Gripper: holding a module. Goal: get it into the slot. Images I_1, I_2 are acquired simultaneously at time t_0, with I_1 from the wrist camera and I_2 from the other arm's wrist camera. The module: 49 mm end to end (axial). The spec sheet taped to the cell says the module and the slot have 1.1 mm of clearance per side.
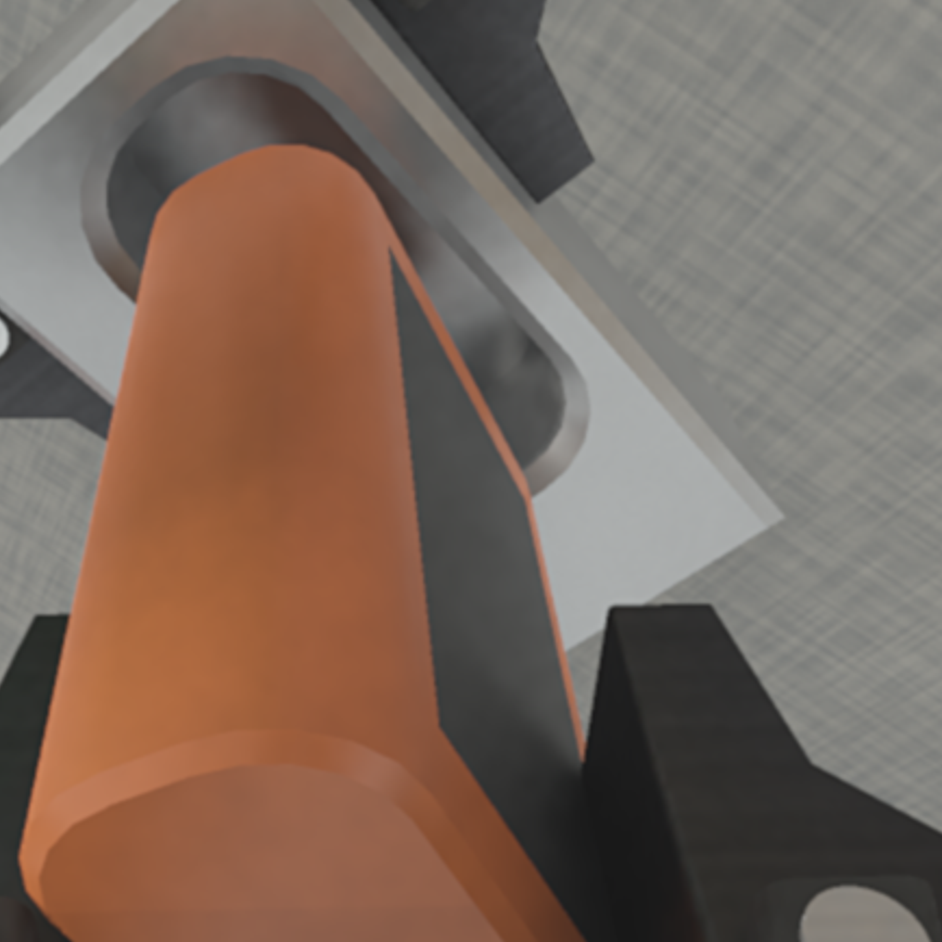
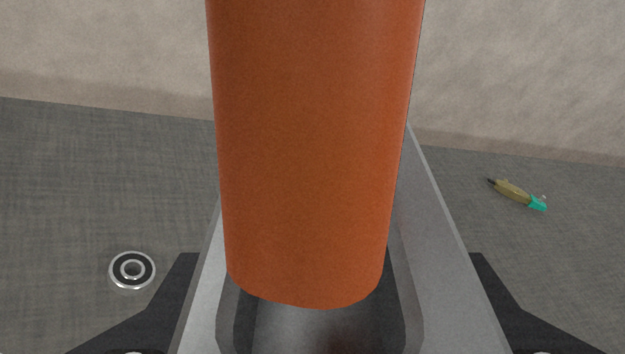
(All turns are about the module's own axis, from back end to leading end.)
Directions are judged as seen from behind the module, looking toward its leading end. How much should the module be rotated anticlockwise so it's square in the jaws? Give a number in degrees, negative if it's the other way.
-26
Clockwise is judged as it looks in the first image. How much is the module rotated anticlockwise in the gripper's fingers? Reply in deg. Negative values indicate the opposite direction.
26
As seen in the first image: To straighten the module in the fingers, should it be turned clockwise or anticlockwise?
clockwise
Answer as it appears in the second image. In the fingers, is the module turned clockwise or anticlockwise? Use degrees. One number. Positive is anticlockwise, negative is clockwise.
26
